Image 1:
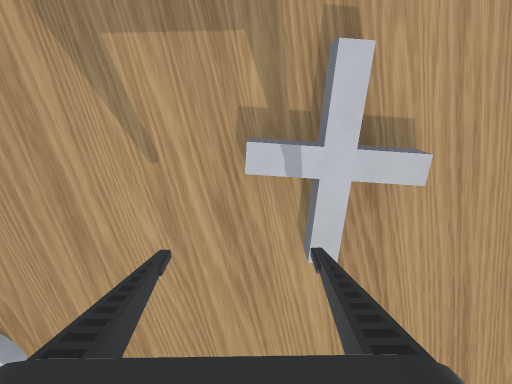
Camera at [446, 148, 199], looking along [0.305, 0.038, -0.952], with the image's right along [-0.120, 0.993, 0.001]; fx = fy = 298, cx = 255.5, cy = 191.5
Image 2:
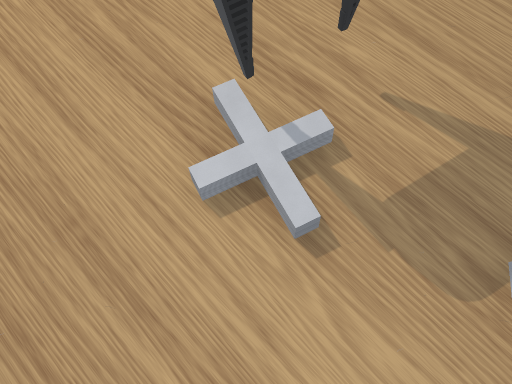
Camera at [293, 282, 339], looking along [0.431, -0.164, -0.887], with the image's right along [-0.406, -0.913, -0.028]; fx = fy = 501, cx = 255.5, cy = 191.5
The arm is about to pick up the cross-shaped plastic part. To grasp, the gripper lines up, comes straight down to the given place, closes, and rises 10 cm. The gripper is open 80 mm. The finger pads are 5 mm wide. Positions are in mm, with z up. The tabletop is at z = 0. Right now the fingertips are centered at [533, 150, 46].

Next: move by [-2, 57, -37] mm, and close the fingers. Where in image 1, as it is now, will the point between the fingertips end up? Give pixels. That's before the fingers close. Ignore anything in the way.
[324, 232]

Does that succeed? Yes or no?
Yes
